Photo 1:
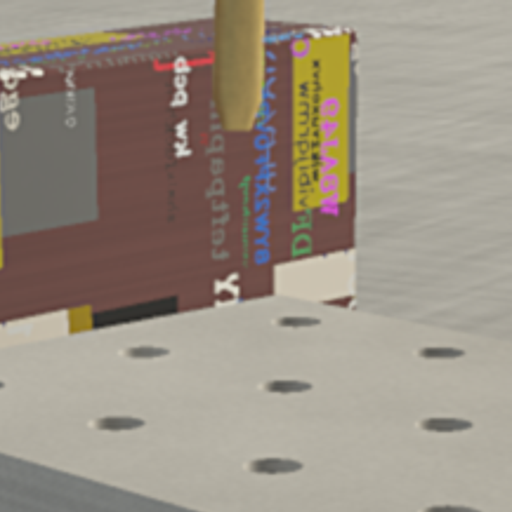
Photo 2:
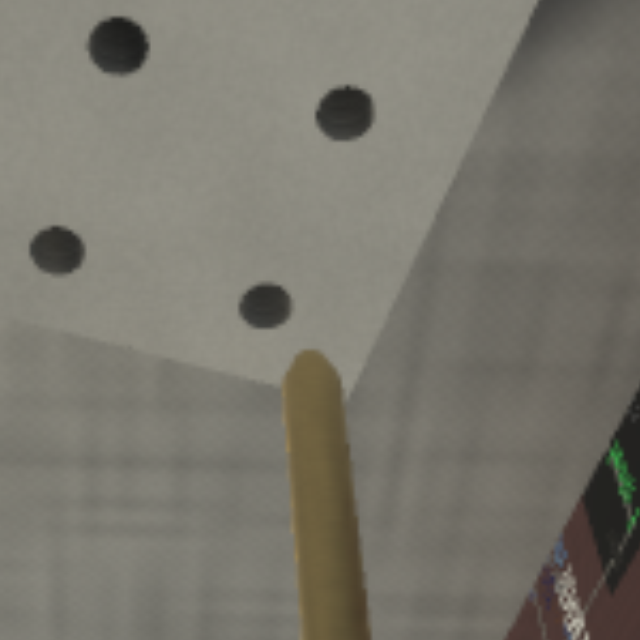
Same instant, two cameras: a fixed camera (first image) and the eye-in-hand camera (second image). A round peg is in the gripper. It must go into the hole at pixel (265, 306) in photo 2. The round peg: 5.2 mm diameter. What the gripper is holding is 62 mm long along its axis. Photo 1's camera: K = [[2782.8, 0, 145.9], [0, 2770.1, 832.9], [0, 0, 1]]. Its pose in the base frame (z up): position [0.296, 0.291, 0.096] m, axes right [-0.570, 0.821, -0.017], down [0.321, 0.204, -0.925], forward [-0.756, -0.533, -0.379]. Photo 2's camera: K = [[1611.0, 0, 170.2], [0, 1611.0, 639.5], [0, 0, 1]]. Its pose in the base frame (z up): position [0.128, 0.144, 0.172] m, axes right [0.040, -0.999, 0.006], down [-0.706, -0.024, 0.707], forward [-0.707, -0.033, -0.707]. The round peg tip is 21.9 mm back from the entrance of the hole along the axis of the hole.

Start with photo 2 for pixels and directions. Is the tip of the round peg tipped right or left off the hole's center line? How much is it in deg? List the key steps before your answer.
Tip at (309, 363)
30 mm back along its center line: (333, 608)
If it were straight, that would be at (335, 594)
The difference has a component of 3.7 px left
At about 13.18 px/mm, that's 3.7 / 13.18 = 0.3 mm
Its tail end leans asin(0.3 / 30) = 1° that way, so its tip points right
Answer: Right, 1 deg
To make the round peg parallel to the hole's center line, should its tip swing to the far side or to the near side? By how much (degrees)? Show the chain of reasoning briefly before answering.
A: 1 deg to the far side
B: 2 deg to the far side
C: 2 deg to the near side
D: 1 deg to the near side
If it were straight, the round peg would be seen about 36° from end-on
It's seen about 38° from end-on
Its tail end leans 38 - 36 = 2° to the far side, so its tip points to the near side
Answer: B
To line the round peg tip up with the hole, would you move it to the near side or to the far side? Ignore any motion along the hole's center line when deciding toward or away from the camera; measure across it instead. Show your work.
Photo 2: tip at (309, 363), hole at (265, 306)
Photo 1: tip at (236, 129), hole at (295, 321)
Let g be the gap along the axis, d the offset away from photo 2's camera, and s the offset to the right in photo 2
s ≈ 3.6 mm
In photo 2 it looks 5.3 mm out along the axis: 0.55 g + 0.83 d - 0.02 s = 5.3
In photo 1 it looks 20.2 mm out along the axis: 0.98 g + 0.19 d + 0.08 s = 20.2
Solving: g = 21.9 mm, d = -8.0 mm
Answer: Far side
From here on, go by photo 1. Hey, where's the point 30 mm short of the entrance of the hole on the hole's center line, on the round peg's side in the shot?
(297, 42)
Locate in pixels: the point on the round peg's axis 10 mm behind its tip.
(238, 31)
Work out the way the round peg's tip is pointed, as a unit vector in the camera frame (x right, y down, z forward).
[-0.01, 0.94, 0.34]
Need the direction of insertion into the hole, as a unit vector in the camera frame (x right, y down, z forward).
[0.02, 0.93, 0.38]
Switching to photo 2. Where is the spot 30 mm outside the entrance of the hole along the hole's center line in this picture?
(281, 495)
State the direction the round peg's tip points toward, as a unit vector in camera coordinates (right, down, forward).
[0.00, -0.74, 0.67]
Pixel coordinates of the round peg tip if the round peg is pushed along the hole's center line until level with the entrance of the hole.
(294, 233)
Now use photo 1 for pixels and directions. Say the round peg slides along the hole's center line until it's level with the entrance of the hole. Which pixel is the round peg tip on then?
(237, 334)
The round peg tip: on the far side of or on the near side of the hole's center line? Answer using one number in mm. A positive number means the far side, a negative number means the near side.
-6.1
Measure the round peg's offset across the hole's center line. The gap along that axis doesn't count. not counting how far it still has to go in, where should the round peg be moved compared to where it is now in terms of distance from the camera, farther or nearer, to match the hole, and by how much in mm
farther, 6.1 mm
